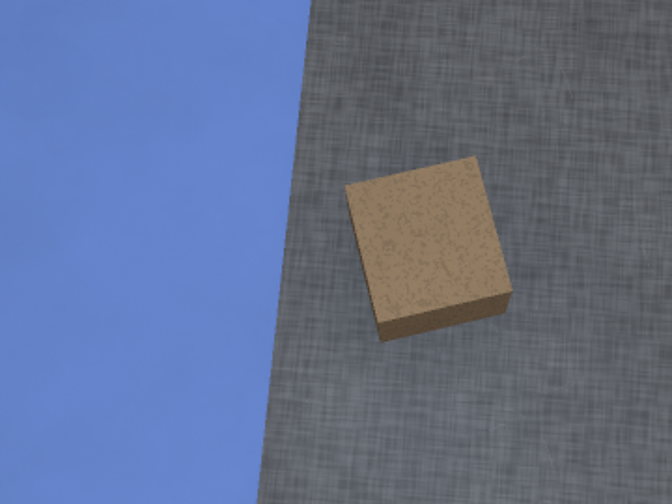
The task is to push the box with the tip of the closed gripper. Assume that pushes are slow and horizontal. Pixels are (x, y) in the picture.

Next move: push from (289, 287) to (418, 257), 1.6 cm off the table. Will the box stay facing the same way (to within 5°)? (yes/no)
yes
